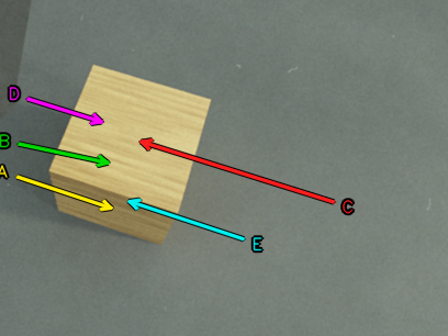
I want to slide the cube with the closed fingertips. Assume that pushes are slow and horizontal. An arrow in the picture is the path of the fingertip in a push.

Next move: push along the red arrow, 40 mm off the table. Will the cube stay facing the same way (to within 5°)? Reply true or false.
true
